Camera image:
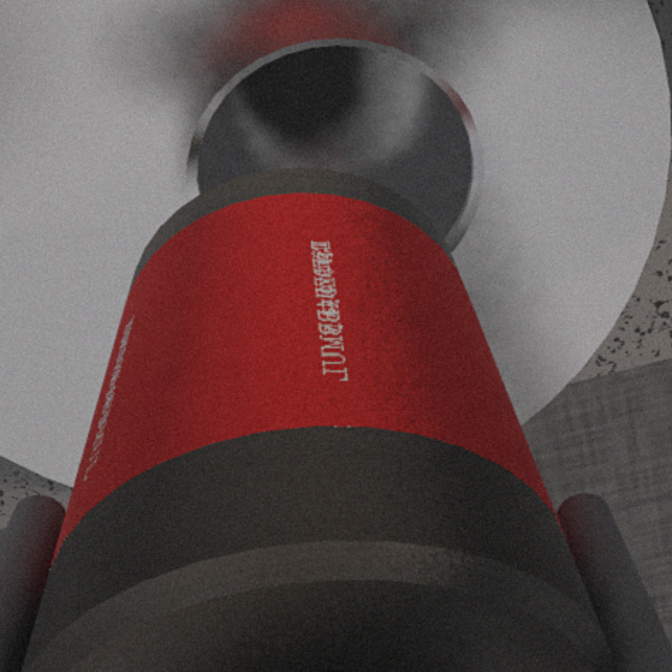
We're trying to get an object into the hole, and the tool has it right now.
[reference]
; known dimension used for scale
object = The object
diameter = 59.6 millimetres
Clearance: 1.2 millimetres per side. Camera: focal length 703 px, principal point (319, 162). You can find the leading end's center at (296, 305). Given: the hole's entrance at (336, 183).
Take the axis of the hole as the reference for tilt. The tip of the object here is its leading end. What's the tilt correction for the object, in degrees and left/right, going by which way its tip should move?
2° right
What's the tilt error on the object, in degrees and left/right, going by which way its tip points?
2° left
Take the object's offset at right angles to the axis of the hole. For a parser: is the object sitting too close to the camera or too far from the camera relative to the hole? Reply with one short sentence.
It is too far from the camera.
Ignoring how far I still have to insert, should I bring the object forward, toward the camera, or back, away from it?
I should bring it forward.
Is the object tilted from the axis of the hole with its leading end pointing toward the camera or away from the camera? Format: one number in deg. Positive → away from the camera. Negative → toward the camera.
-3
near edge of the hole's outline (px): (331, 48)
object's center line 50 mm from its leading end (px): (311, 570)
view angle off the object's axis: 39°
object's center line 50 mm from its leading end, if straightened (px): (296, 559)
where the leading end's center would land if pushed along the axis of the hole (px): (297, 217)
